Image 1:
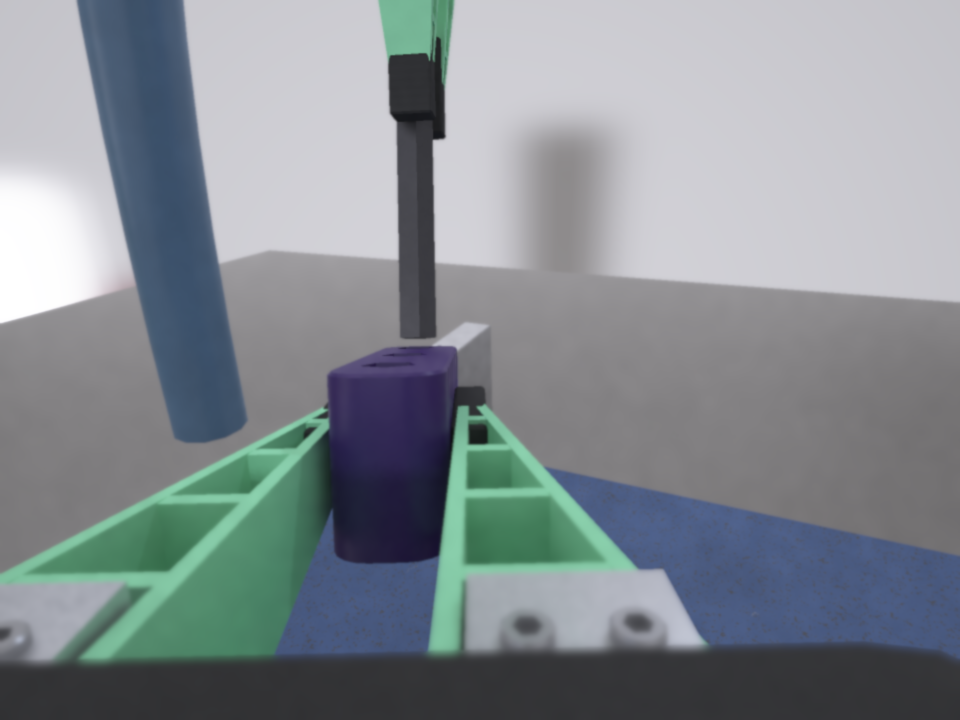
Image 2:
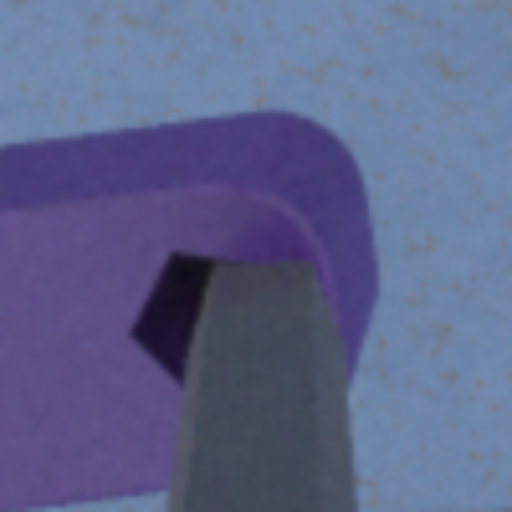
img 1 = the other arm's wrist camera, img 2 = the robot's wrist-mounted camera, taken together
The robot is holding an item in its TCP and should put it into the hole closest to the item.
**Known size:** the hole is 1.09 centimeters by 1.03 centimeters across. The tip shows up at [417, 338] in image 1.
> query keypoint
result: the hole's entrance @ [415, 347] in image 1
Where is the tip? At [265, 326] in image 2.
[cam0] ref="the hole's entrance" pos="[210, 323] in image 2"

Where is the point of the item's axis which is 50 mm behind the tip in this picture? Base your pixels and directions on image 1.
[414, 165]

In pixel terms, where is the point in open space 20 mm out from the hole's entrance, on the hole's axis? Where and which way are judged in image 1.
[413, 276]

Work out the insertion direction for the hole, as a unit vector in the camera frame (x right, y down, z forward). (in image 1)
[0.02, 1.00, 0.09]

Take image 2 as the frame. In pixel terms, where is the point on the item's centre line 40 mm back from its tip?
[260, 485]

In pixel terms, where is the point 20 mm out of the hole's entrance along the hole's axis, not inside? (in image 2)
[170, 397]

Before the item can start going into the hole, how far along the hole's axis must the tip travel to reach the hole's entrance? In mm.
2.6 mm

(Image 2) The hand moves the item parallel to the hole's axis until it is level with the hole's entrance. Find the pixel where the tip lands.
[269, 318]

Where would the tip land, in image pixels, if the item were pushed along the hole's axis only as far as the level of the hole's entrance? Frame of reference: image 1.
[418, 346]

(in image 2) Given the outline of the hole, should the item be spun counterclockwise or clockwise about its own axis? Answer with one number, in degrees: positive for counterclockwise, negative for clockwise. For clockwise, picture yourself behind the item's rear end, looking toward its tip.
-11

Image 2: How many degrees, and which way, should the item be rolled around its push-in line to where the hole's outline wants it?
11° clockwise.

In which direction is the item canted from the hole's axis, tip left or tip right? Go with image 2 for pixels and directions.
left

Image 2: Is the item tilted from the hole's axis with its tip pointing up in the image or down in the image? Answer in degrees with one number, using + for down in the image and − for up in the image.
1

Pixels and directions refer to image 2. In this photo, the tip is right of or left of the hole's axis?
right

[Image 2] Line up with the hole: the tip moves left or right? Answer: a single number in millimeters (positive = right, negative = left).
-4.1

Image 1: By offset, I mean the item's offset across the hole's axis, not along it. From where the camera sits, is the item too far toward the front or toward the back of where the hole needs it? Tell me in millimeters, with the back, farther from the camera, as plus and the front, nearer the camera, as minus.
+4.0 mm
